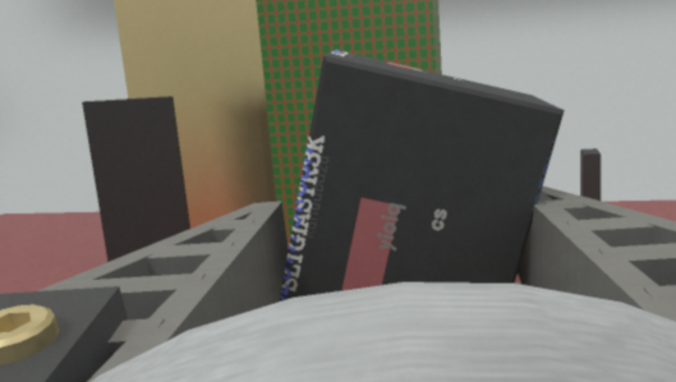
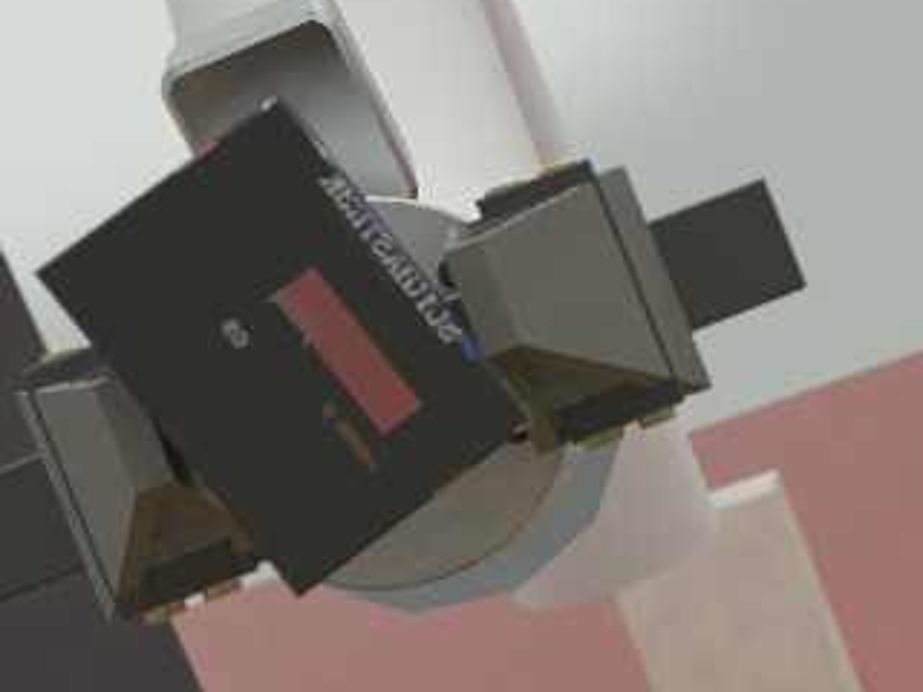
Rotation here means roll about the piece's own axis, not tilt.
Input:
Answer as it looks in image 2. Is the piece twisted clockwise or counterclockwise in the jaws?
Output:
Counterclockwise
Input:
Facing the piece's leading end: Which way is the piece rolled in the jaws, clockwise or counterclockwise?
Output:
Counterclockwise
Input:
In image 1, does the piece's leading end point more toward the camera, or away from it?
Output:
Away
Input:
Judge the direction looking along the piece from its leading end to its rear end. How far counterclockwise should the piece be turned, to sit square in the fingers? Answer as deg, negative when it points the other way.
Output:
-16
